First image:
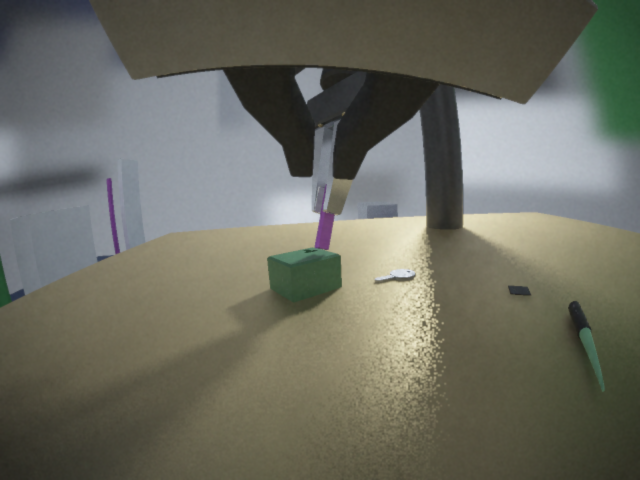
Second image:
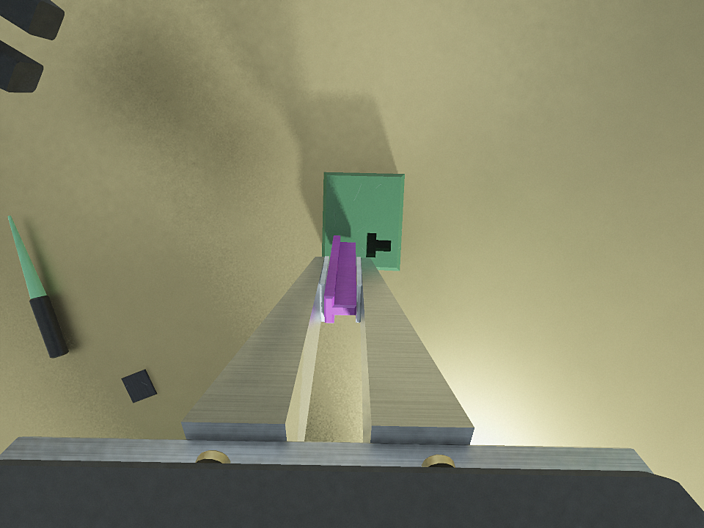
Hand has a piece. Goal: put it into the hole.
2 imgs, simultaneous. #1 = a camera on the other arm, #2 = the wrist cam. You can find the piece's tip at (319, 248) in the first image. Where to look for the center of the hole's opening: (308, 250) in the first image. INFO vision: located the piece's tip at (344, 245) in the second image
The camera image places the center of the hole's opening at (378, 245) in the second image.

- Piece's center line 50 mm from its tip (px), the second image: (340, 301)

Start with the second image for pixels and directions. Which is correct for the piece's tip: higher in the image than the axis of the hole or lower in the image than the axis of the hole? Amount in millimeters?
Higher, 0.2 mm
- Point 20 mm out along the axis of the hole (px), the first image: (307, 228)
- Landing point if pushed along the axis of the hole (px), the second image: (345, 245)
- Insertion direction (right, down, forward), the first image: [0.06, 0.98, 0.19]

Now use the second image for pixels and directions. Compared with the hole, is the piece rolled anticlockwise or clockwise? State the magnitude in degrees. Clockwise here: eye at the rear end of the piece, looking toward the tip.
0 degrees
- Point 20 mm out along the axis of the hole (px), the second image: (378, 247)

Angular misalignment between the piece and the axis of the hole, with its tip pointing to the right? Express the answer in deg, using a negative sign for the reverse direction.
-4

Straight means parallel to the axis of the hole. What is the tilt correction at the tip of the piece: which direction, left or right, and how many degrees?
Right, 4°

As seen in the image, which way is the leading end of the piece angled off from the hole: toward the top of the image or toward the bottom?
top

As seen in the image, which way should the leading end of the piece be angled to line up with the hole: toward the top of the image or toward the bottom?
bottom
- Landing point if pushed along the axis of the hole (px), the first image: (320, 253)
